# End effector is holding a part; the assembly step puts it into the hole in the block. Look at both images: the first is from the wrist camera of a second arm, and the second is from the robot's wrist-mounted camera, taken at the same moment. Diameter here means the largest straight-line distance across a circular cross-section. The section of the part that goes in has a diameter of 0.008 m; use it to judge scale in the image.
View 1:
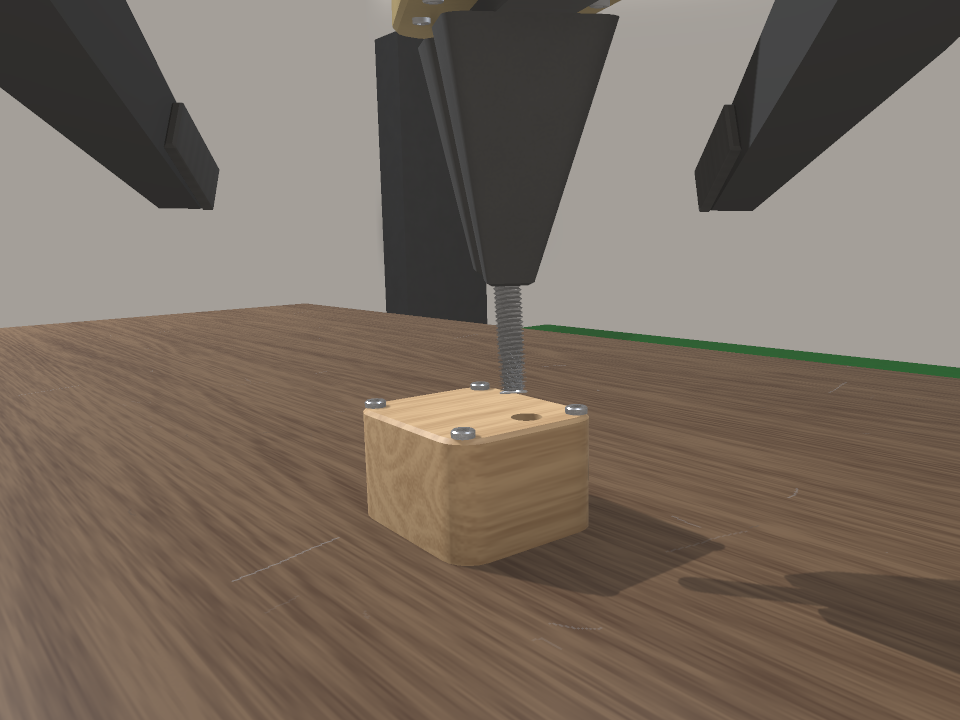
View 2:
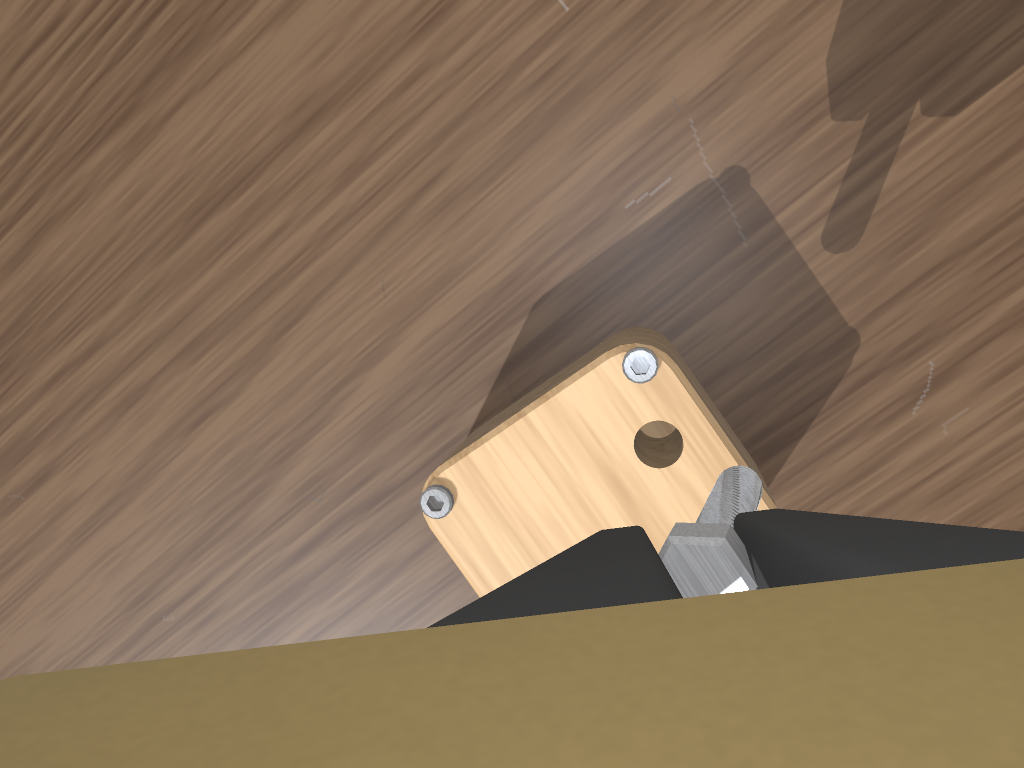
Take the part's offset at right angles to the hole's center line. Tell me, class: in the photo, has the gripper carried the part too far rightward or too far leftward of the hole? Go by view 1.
It has carried it too far leftward.
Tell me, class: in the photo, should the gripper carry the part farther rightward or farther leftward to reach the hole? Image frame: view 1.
It should carry it farther rightward.
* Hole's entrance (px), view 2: (658, 444)
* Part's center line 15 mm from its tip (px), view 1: (510, 339)
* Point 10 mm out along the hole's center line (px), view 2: (658, 457)
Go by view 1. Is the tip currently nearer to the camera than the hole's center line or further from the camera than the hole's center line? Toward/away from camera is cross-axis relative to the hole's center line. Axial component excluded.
Nearer
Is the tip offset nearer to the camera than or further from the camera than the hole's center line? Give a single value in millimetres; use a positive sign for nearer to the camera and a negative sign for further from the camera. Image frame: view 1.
14
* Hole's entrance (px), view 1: (526, 416)
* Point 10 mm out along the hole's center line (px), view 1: (526, 383)
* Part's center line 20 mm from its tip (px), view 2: (723, 525)
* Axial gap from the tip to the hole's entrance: 10 mm
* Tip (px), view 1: (513, 393)
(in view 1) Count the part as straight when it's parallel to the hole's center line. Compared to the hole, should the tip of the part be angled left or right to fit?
Left.
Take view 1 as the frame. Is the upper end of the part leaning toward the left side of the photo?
Yes
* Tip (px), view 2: (739, 486)
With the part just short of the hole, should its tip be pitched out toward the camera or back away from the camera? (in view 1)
Back away from the camera
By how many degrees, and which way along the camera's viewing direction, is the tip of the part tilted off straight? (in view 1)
13° toward the camera
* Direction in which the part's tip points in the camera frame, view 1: [0.06, 1.00, -0.06]
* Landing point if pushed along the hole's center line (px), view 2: (734, 470)
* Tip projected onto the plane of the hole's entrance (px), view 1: (514, 429)
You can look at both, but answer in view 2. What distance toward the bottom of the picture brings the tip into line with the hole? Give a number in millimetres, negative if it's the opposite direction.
-4
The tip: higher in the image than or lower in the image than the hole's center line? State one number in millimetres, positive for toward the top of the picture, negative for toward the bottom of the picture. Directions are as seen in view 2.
-4
